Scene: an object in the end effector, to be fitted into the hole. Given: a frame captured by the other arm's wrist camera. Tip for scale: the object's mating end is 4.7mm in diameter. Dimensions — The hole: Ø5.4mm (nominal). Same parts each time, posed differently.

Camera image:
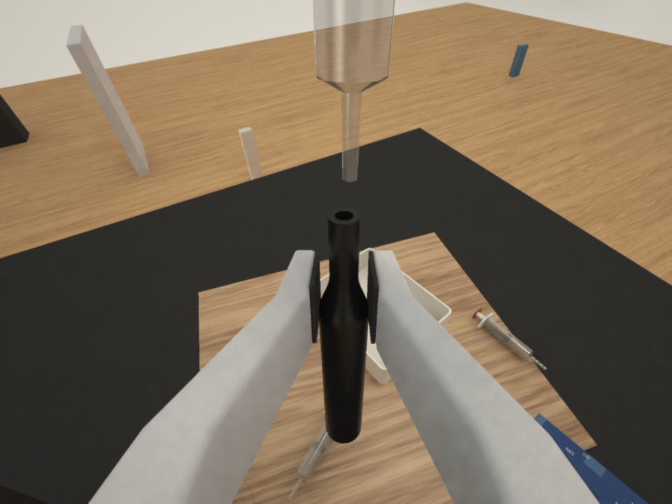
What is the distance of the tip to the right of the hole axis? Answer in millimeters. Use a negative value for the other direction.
+1.5
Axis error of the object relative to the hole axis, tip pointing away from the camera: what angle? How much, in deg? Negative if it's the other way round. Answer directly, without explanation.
-0.6
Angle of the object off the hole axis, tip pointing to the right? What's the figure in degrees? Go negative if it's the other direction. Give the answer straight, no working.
-0.5

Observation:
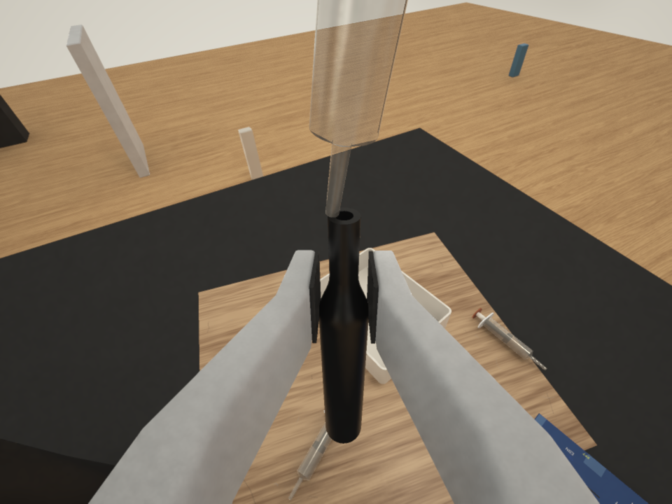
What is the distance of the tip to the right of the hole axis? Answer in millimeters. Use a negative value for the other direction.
-3.3
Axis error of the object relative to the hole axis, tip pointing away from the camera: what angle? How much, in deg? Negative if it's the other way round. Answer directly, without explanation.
+7.0
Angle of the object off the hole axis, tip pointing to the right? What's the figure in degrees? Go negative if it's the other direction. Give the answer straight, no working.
-7.6

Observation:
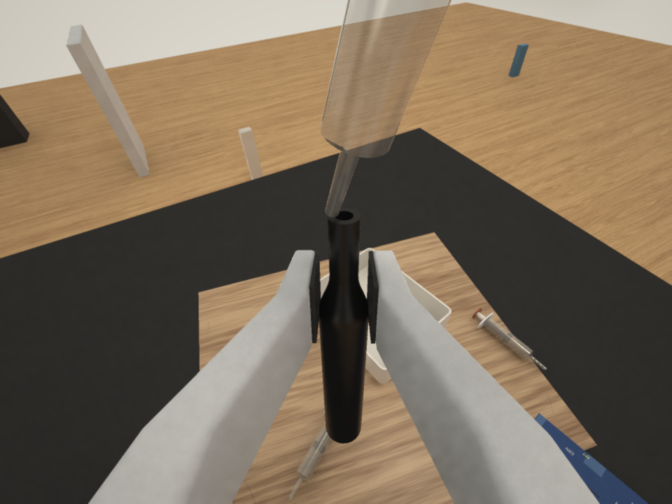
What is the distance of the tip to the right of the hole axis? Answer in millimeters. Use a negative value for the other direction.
-3.4
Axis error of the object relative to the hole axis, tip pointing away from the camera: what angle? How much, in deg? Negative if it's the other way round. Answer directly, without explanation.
+14.0
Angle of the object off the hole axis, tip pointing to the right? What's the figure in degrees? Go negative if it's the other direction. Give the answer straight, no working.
-14.1

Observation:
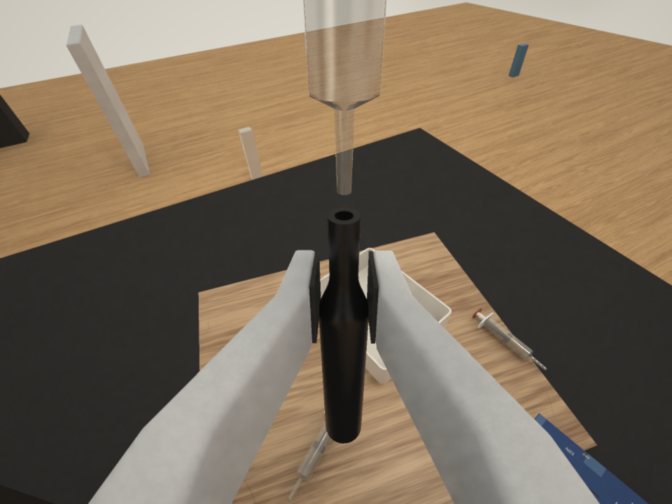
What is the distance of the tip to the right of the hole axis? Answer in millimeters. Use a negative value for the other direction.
0.0
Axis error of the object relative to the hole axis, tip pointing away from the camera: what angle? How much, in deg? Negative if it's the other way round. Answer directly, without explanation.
0.0
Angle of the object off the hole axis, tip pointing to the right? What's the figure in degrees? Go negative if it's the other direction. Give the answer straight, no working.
0.0
